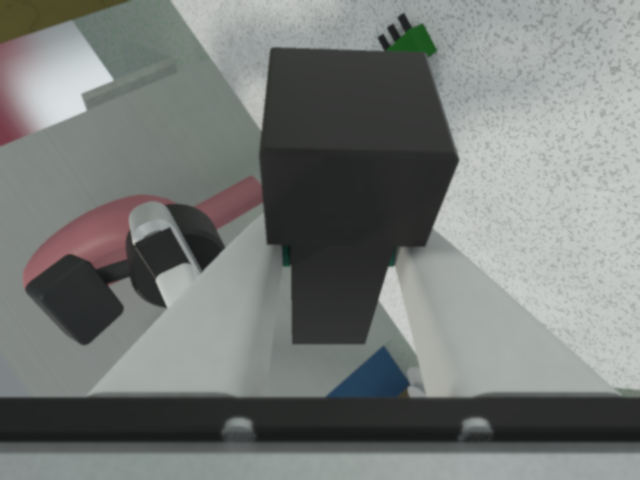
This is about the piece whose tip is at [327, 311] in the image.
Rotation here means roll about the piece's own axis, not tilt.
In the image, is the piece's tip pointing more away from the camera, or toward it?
Away

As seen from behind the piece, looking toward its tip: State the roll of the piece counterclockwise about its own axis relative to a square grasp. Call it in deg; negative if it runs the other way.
1
